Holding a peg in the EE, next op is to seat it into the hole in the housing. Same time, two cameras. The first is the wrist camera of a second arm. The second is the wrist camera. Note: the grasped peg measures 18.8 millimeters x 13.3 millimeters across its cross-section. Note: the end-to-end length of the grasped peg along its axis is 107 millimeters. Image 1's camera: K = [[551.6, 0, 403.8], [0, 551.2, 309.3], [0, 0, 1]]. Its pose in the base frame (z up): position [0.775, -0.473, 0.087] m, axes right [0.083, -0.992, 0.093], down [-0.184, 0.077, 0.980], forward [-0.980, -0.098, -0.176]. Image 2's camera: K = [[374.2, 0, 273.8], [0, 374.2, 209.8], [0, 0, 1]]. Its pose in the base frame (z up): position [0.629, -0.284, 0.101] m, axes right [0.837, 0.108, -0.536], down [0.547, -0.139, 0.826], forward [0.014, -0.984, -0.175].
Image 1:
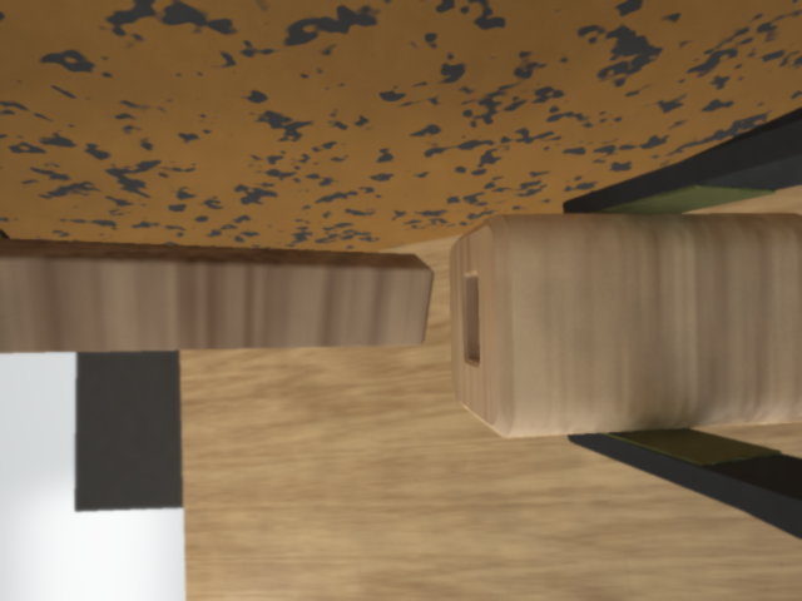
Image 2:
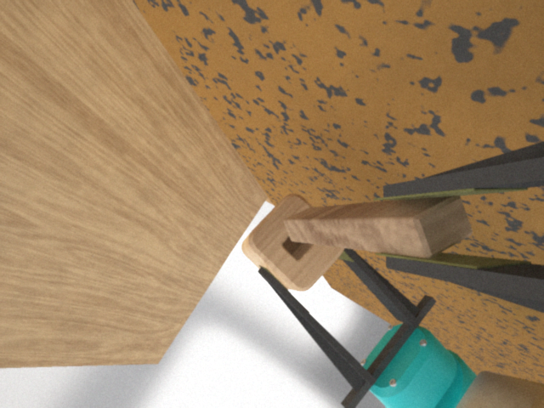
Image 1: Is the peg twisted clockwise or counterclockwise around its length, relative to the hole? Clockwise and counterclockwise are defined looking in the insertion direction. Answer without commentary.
clockwise

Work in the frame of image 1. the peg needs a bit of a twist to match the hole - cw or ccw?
ccw

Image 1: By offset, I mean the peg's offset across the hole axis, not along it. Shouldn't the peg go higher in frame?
No

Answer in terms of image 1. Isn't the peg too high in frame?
Yes

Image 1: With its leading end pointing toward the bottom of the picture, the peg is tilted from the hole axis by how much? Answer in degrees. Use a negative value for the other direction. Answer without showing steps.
+1
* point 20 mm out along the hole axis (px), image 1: (381, 321)
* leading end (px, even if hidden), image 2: (300, 224)
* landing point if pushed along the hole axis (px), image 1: (462, 298)

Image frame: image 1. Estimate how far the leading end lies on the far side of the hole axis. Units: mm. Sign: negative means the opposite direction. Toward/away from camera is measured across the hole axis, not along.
+7.5

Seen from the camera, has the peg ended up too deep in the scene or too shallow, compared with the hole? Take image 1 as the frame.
Too deep
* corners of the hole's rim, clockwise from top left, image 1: (462, 277), (477, 273), (479, 365), (464, 359)
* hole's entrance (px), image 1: (470, 318)
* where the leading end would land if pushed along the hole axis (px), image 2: (297, 226)
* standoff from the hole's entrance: 9.8 mm
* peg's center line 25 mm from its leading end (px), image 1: (315, 298)

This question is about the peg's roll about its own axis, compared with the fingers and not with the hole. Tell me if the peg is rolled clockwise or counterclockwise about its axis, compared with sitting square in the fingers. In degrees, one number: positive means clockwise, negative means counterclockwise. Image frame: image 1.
-22
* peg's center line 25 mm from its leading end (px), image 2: (320, 224)
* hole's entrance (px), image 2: (301, 241)
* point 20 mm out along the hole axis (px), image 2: (309, 237)
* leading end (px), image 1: (421, 299)

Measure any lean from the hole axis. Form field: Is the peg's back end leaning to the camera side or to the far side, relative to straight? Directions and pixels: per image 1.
The back end leans 12° to the camera side.

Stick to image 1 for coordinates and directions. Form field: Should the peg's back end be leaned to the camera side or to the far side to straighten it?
The back end should be leaned 12° to the far side.
